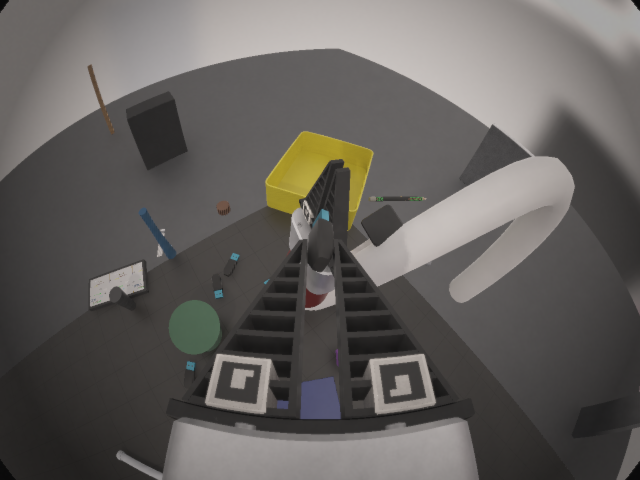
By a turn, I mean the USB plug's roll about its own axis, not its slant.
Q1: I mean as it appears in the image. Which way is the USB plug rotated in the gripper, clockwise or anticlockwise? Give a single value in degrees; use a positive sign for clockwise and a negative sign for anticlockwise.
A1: +27
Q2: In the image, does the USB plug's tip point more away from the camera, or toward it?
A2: Away
